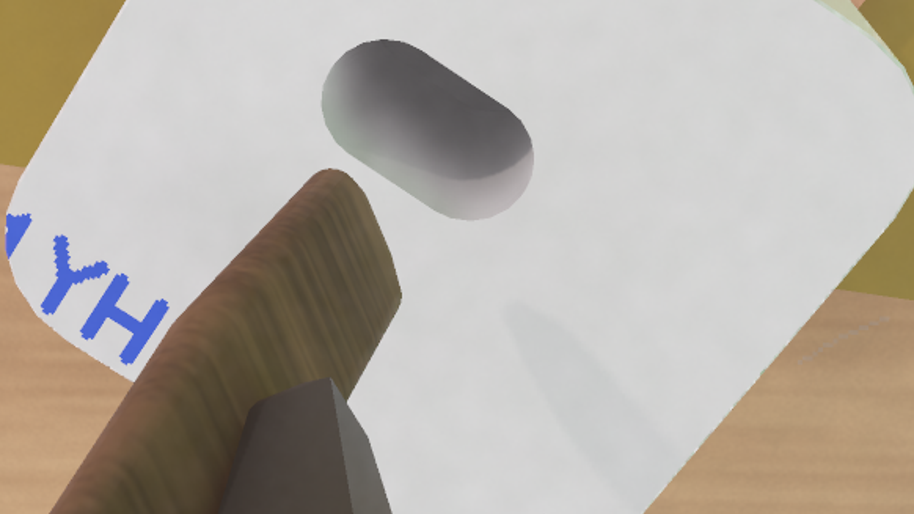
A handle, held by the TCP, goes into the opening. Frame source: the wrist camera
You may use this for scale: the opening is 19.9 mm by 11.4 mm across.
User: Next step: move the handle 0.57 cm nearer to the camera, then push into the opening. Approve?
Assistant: Not yet. Swing the handle's tail end 5 degrees to the right, pivoting on its leading end. Roll it 33 degrees anticlockwise, as seen from its tail end. Then make that move, and guide it straight in.
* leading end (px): [364, 230]
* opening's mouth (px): [427, 131]
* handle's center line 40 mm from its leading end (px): [211, 441]
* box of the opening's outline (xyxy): [321, 39, 534, 220]
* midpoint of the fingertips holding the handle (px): [235, 436]
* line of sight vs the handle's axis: 21 degrees
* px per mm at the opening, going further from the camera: 11.0
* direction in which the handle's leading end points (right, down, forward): [0.18, -0.27, 0.95]
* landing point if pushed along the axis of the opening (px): [383, 181]
